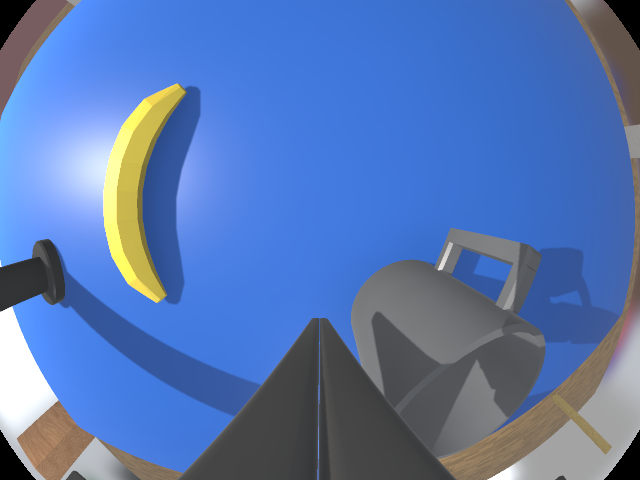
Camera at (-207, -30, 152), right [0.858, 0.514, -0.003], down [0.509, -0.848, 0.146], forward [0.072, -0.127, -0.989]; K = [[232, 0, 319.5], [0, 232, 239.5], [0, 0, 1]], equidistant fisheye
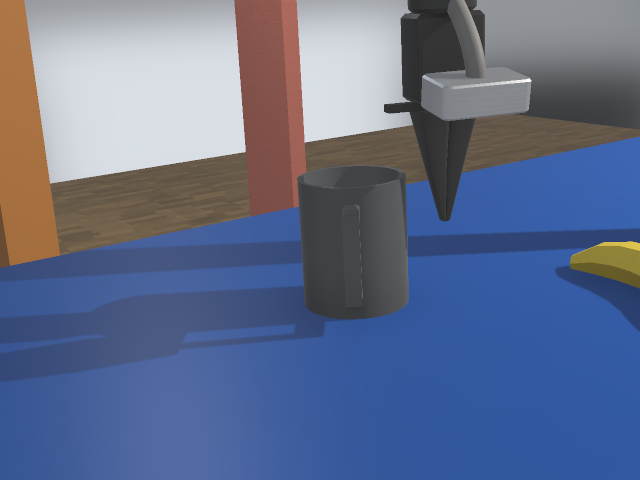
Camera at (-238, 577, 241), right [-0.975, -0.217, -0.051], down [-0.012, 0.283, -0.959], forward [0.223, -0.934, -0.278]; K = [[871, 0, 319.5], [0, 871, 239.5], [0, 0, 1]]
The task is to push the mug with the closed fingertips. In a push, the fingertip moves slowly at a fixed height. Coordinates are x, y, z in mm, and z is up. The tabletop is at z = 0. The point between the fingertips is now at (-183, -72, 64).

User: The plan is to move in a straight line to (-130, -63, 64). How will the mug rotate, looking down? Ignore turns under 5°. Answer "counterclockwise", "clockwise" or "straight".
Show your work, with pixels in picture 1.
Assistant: The push goes from (319, 322) to (422, 351).
In picture 1, it goes mostly right.
The center of mass is at (432, 334). Projected to the push's height, it's at (447, 353).
The push's line passes through the center of mass.
Pushing right, through the center of mass, slides it with almost no turn.
Answer: straight

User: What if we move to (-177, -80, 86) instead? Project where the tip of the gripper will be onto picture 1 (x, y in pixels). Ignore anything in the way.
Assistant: (322, 374)

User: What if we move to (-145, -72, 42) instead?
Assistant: (378, 331)

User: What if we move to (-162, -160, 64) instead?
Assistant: (276, 433)

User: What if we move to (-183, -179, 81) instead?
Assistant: (228, 452)
